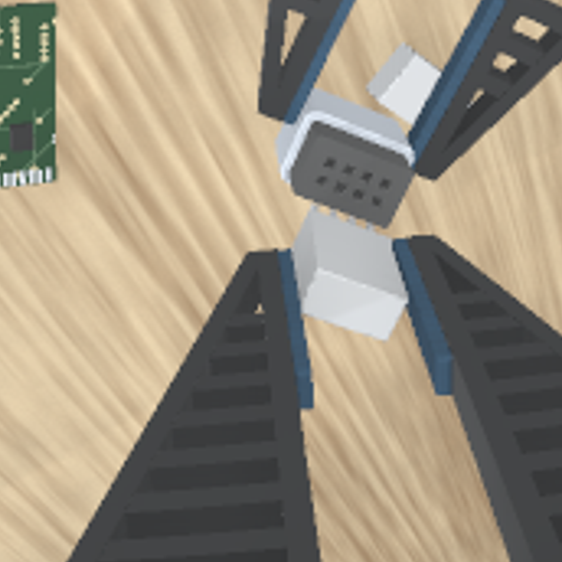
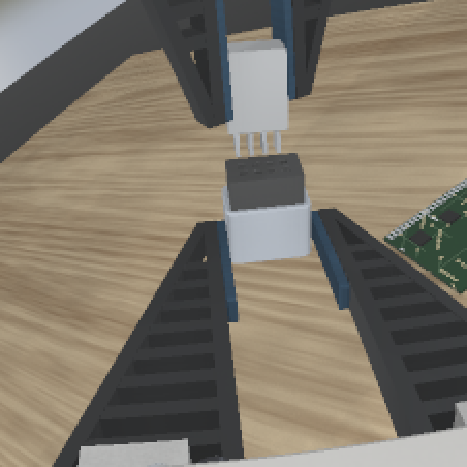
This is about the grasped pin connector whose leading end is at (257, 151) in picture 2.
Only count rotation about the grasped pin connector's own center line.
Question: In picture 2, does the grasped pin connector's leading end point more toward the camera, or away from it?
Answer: Away

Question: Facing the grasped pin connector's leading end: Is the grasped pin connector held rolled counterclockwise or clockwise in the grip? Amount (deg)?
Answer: Counterclockwise, 26 degrees

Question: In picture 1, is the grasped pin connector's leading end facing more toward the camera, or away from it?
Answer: Away

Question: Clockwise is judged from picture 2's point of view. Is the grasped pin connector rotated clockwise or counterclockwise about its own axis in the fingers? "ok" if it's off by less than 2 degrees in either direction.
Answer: Clockwise

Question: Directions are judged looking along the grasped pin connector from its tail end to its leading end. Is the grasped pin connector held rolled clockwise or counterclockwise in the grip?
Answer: Clockwise
